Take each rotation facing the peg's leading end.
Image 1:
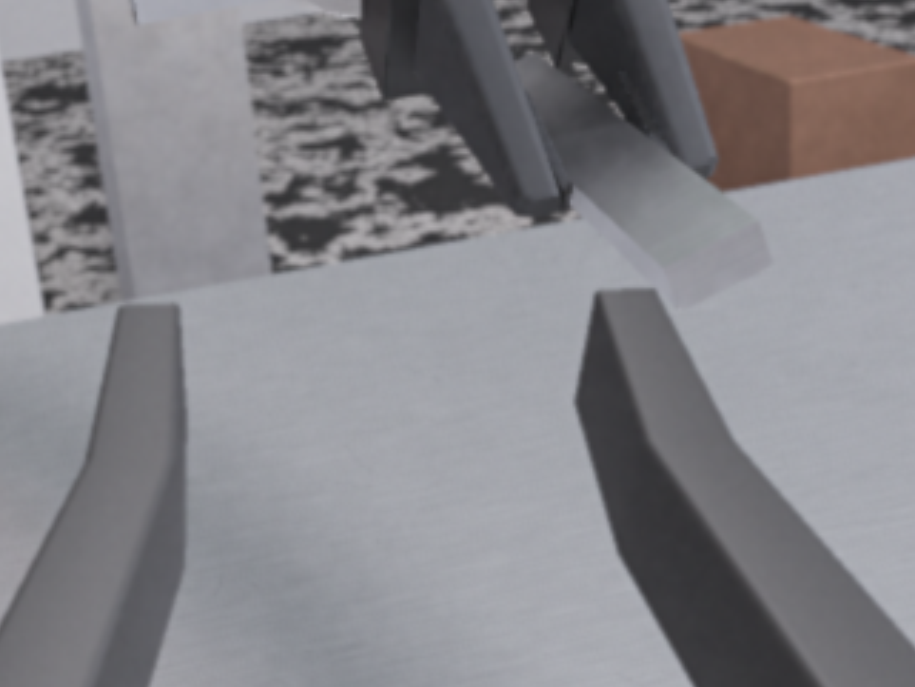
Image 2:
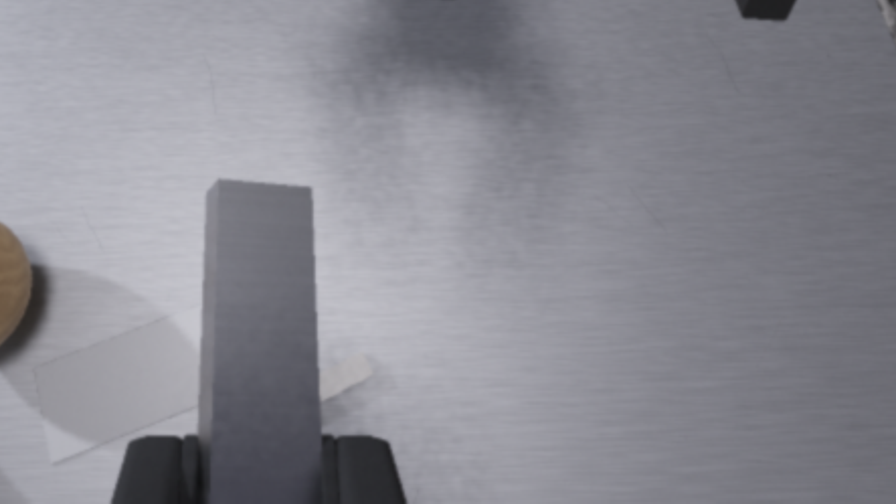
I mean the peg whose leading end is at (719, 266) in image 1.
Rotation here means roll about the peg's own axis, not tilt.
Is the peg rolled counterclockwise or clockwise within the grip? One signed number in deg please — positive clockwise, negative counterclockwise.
-17

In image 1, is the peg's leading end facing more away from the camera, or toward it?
toward
